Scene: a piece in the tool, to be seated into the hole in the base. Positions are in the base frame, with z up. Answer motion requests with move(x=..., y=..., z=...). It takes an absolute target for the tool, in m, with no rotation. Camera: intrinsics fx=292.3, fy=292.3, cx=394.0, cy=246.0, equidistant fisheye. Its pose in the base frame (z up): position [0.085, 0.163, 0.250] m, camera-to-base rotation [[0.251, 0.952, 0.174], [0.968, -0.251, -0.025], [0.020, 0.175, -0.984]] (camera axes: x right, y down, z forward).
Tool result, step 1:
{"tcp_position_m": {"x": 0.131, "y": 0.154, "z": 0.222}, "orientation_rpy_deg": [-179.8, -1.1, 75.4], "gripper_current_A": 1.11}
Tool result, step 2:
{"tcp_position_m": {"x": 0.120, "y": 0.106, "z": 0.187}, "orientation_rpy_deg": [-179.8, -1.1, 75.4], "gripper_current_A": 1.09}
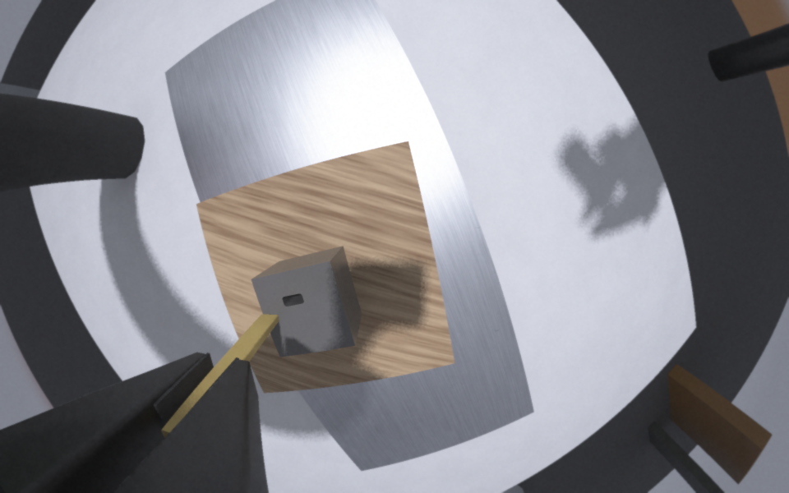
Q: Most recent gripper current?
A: 1.09 A

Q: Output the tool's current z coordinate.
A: 0.187 m

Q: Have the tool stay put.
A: move(x=0.120, y=0.106, z=0.187)

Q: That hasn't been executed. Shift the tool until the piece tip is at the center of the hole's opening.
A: move(x=0.115, y=0.119, z=0.187)

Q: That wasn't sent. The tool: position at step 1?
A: {"x": 0.131, "y": 0.154, "z": 0.222}
